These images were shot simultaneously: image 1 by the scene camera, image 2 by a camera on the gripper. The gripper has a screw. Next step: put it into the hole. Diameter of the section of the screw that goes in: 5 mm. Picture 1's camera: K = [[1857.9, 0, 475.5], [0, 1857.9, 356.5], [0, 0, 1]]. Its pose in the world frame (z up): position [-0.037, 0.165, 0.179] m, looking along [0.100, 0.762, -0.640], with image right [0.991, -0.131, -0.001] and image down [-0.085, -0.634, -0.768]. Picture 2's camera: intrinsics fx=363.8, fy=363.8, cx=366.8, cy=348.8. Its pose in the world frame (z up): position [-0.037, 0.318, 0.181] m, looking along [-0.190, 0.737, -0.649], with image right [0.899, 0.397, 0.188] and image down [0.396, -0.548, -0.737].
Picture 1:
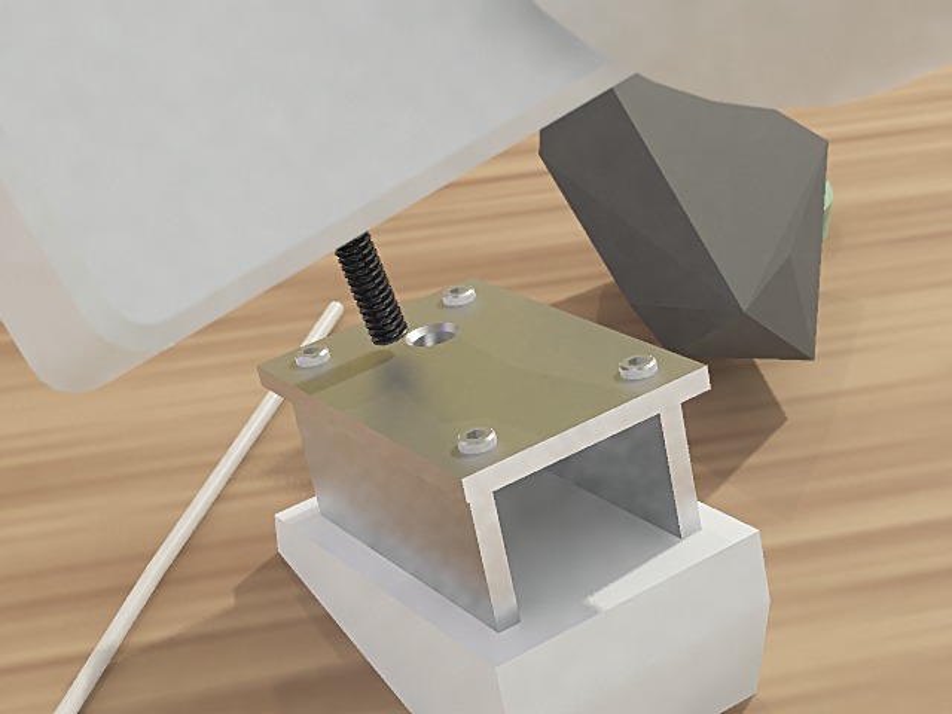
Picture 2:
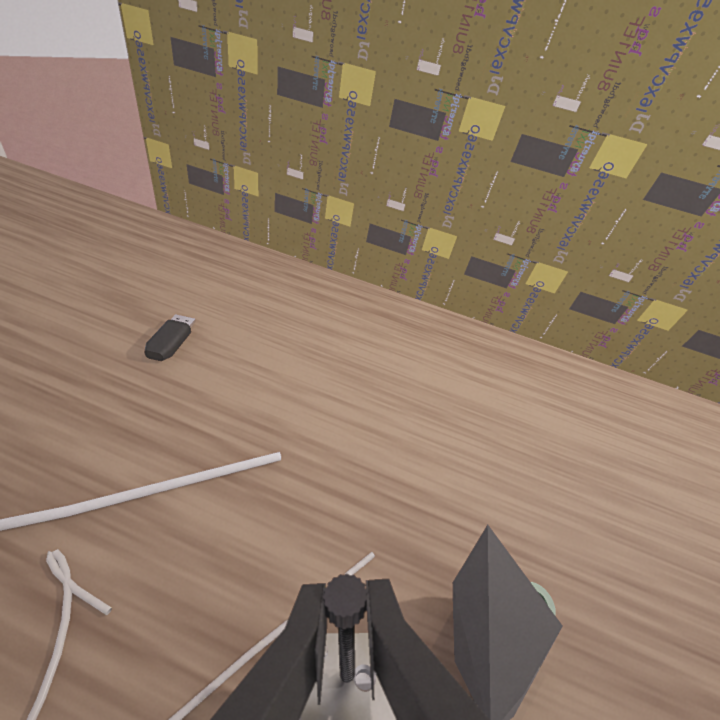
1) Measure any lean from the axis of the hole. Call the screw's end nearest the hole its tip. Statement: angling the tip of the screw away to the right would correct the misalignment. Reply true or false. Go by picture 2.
false
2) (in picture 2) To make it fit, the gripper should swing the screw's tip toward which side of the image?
Left
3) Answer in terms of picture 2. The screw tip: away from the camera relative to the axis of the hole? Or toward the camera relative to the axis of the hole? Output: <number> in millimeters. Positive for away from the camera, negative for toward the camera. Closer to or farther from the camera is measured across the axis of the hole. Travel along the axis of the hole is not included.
-2
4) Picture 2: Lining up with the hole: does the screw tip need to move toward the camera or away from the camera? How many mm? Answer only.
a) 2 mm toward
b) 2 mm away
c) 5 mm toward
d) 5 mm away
b
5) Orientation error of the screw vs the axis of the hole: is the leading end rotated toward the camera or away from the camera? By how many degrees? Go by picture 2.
away, 3°
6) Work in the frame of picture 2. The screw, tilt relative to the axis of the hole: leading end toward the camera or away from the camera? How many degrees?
away, 3°
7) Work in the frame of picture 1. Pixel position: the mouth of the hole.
(432,334)
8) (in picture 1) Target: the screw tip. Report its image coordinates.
(390,336)
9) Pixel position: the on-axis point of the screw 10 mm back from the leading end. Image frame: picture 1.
(361,266)
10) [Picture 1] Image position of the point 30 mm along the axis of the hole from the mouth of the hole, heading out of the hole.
(381,106)
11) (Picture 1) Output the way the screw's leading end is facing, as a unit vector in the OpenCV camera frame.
[0.33, 0.84, 0.43]
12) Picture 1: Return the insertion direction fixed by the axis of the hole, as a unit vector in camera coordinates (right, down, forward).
[0.19, 0.90, 0.38]
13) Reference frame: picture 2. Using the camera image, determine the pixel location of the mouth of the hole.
(364,677)
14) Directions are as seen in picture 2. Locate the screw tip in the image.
(347,673)
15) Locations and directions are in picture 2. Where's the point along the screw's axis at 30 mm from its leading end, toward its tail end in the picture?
(345,607)
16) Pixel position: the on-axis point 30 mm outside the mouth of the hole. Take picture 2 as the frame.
(381,613)
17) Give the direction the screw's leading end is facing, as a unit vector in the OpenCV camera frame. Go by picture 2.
[0.00, 0.93, 0.36]
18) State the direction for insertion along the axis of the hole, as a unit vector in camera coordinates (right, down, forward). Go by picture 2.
[-0.16, 0.92, 0.35]
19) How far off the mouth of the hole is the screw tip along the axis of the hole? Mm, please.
2 mm
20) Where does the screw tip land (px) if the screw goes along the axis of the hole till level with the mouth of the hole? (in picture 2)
(346,677)
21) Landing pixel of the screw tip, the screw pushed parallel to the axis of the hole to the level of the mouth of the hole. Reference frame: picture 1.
(393,350)
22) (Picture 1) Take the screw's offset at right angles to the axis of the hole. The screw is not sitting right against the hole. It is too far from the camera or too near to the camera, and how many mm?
Too near to the camera, by 2 mm.
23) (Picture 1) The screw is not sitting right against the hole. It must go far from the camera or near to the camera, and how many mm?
Far from the camera, by 2 mm.
